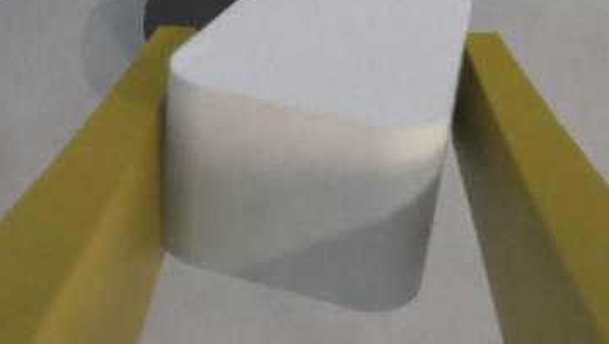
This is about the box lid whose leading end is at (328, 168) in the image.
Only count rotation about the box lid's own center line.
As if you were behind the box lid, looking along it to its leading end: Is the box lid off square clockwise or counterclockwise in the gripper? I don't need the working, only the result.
clockwise
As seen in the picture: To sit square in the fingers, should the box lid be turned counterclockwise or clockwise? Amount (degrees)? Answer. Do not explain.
14° counterclockwise
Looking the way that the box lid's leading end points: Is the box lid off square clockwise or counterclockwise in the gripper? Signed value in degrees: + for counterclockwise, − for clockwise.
-14
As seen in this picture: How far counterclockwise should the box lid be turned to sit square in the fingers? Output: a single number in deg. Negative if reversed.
14
